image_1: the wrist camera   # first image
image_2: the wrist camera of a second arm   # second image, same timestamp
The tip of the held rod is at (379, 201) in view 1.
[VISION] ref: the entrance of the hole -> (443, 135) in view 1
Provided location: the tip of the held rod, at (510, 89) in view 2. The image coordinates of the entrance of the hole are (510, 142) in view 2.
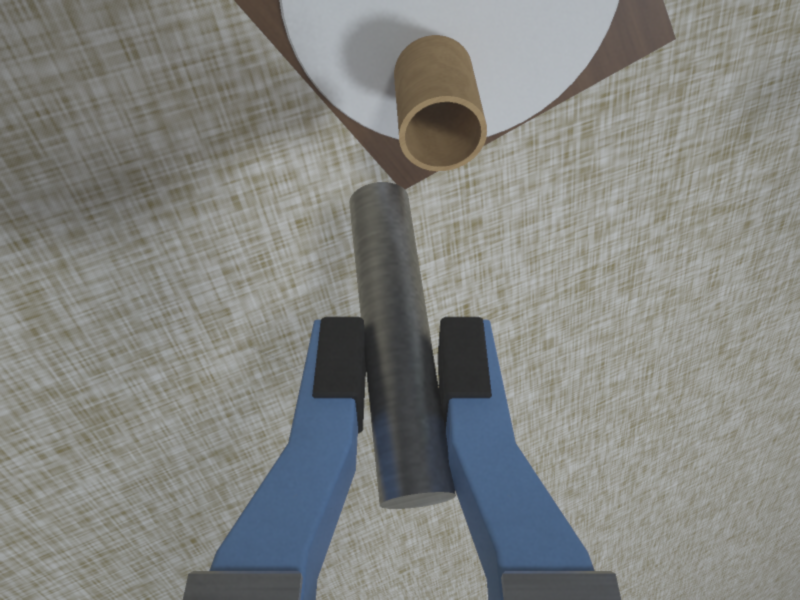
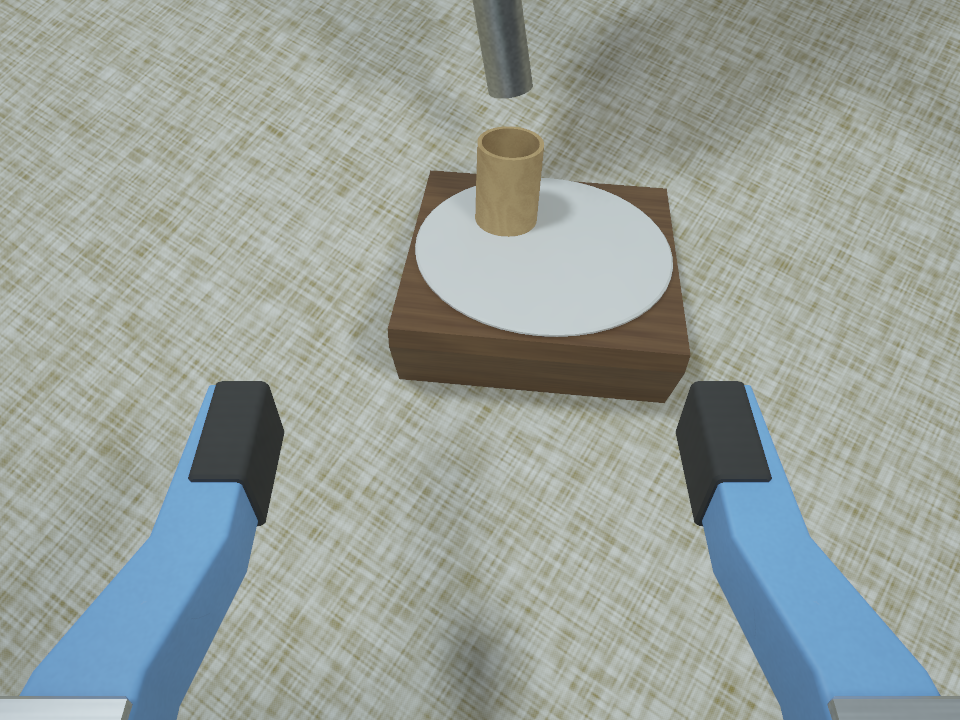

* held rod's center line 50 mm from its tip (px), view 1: (403, 394)
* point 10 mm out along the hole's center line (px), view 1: (447, 161)
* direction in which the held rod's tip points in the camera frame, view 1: [-0.12, -0.87, 0.47]
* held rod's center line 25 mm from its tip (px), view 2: (498, 9)
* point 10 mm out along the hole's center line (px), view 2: (512, 112)
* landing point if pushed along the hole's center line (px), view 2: (509, 111)
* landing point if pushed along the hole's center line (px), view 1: (378, 180)
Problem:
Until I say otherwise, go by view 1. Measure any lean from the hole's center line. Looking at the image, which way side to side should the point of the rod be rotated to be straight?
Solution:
Right
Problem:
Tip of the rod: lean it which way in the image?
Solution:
Right
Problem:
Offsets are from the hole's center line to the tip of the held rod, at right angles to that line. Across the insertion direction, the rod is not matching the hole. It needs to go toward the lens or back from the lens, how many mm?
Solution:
Toward the lens, 11.5 mm.
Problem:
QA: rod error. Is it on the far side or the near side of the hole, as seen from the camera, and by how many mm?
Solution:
Far side, 11.5 mm
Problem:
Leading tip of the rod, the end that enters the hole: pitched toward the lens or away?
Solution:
Toward the lens
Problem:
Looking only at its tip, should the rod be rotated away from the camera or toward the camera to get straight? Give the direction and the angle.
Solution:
Away from the camera, 12°
